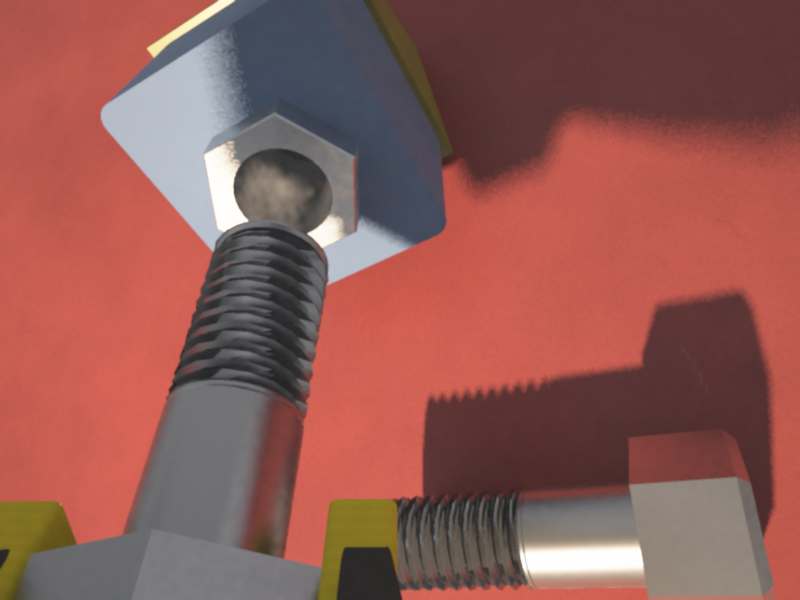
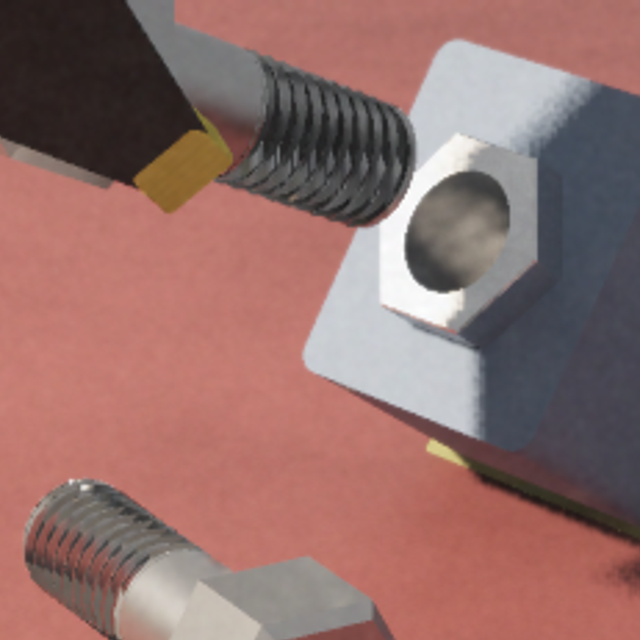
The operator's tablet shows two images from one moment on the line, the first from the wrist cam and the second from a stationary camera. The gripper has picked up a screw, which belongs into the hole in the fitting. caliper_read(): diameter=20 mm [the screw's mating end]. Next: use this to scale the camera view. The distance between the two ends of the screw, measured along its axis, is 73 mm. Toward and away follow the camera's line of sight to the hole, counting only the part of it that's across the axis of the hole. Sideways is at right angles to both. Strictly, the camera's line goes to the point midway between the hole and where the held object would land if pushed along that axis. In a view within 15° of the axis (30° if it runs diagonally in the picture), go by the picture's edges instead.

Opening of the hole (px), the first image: (282, 194)
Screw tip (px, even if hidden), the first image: (273, 259)
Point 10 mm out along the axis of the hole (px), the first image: (274, 219)
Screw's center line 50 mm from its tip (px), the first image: (203, 555)
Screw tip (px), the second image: (375, 167)
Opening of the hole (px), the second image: (456, 231)
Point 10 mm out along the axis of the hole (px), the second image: (420, 208)
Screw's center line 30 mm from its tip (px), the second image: (228, 114)
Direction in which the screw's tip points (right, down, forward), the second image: [0.69, 0.07, 0.72]
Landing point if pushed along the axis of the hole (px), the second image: (475, 233)
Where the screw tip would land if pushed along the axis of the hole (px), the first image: (296, 184)
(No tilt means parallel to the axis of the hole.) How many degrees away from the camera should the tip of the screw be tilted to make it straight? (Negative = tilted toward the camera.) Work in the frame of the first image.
11°
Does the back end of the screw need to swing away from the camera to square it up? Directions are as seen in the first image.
No
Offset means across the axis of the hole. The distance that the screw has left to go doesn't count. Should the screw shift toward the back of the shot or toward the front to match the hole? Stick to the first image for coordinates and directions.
Toward the back
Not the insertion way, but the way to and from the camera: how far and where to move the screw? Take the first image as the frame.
3.5 mm farther from the camera
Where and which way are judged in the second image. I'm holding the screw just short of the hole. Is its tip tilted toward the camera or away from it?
Toward the camera.
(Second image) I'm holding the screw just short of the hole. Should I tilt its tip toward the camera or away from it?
Away from the camera.
